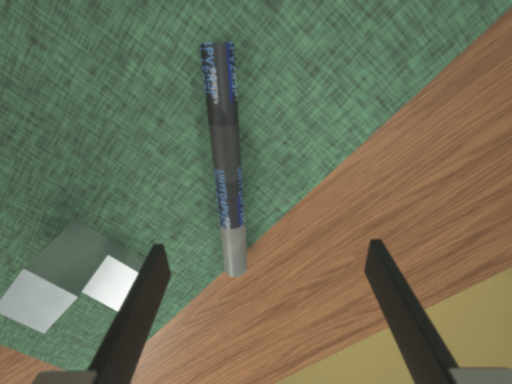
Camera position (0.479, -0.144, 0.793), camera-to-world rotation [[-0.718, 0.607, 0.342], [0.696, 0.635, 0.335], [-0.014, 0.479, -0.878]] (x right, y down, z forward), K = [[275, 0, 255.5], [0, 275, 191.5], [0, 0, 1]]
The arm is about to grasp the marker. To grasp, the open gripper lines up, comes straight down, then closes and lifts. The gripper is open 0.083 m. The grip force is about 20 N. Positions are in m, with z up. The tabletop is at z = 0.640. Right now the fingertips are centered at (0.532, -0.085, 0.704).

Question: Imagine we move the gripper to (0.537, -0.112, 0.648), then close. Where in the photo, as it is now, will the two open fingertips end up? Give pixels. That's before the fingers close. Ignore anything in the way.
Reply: (154, 170) and (298, 165)

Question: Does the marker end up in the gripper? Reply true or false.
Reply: true
